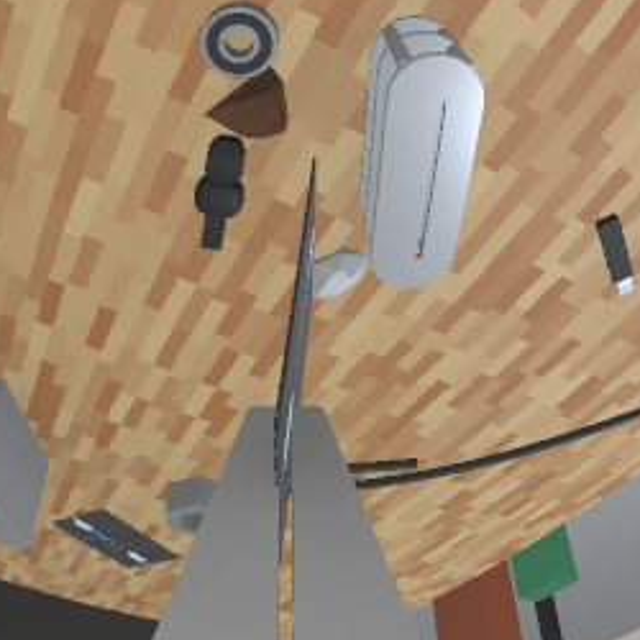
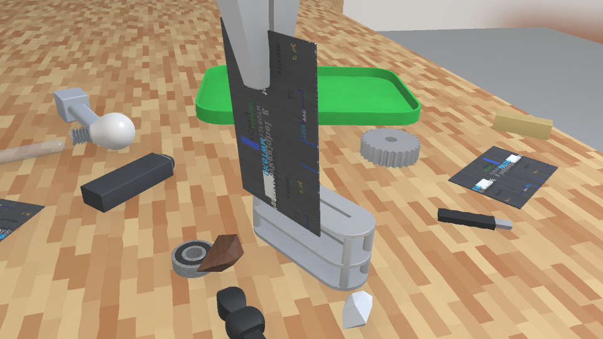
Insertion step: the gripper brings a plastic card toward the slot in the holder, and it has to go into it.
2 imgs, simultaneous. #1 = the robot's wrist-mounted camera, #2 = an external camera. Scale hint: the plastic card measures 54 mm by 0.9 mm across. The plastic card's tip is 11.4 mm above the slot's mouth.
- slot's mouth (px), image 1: (430, 185)
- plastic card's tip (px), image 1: (312, 238)
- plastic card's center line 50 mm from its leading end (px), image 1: (295, 369)
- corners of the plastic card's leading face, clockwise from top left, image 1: (313, 160), (316, 161), (311, 304), (308, 304)
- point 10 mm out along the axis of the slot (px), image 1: (436, 204)
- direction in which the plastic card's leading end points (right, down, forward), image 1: [0.11, -0.67, 0.73]
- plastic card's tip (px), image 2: (278, 210)
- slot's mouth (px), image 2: (312, 195)
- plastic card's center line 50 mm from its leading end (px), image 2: (270, 116)
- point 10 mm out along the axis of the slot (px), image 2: (313, 179)
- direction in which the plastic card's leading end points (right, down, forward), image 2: [0.04, 0.83, 0.55]
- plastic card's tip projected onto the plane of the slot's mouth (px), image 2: (278, 230)
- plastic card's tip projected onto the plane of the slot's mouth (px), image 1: (311, 216)
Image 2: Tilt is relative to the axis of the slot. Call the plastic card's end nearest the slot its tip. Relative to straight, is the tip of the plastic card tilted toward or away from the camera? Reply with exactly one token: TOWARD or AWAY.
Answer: AWAY
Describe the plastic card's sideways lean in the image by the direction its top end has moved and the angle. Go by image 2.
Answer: Left, 4°
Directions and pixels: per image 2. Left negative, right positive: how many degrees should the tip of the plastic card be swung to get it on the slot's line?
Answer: -4°
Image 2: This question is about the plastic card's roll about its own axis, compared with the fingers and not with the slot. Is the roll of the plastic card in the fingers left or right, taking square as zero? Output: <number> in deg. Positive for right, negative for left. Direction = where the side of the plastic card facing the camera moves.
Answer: 0
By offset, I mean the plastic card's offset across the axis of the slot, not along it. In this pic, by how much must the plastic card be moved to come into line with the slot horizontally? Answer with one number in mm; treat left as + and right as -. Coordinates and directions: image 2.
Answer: -16.6 mm
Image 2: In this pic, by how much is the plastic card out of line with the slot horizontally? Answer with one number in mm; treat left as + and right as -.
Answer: +16.6 mm
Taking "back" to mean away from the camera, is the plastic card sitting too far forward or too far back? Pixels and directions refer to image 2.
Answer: too far forward
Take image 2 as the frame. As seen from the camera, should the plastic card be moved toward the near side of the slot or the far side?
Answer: far
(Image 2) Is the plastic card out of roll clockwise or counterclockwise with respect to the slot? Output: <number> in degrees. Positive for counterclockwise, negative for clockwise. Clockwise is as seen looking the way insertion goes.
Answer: 0
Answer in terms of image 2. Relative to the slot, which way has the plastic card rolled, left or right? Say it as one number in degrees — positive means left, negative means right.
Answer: 0
